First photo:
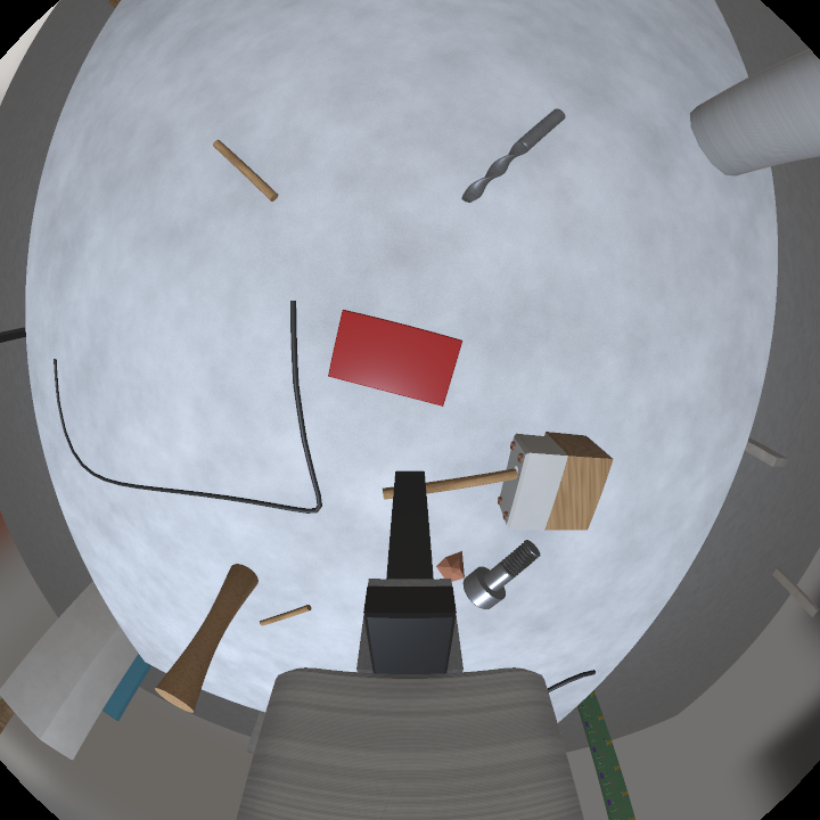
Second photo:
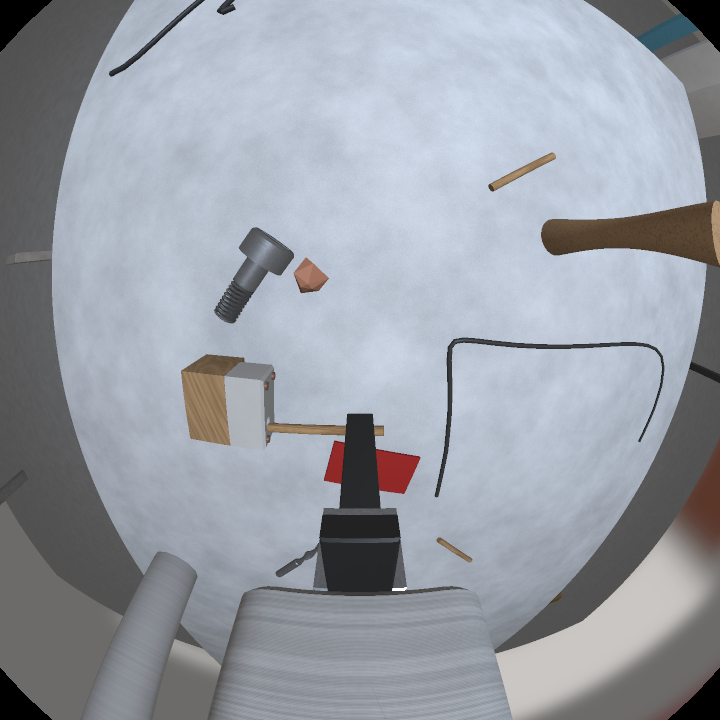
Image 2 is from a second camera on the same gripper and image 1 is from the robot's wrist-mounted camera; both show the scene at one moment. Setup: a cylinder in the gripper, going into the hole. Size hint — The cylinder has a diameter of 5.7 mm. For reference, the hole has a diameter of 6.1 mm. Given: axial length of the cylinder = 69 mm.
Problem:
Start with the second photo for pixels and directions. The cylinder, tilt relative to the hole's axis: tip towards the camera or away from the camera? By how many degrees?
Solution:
away, 14°

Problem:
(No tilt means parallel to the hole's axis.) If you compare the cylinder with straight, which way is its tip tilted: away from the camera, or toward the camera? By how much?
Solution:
Away from the camera, 14 degrees

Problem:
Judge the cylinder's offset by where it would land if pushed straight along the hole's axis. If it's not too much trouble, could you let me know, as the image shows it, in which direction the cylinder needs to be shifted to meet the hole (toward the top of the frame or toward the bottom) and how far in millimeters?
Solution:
Toward the top of the frame, 3.2 mm

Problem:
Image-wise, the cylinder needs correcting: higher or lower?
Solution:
Higher

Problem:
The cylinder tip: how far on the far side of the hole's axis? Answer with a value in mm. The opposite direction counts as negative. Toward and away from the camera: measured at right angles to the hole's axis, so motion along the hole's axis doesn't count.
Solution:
-3.1

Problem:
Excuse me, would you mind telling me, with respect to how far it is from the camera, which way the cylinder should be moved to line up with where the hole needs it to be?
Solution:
Farther from the camera

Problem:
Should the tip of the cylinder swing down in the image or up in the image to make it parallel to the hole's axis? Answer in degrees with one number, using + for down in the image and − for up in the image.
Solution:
-3

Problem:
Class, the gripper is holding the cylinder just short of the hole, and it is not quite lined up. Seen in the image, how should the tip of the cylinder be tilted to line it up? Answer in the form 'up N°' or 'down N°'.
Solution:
up 3°
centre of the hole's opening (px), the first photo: (515, 472)
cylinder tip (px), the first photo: (515, 473)
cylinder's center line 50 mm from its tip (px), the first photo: (421, 488)
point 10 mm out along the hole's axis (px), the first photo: (498, 470)
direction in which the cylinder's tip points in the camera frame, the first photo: [0.99, -0.11, 0.11]
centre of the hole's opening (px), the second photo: (268, 422)
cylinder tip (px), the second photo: (269, 427)
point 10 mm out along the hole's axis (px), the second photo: (283, 423)
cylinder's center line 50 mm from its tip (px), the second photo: (349, 430)
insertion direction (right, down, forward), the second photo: [-0.99, -0.09, -0.06]
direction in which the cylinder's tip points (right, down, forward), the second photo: [-0.99, 0.03, 0.16]
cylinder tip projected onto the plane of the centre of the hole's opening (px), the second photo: (266, 427)
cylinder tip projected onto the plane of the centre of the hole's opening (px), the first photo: (518, 473)

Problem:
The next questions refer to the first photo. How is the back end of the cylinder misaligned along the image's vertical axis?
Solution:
Tilted down
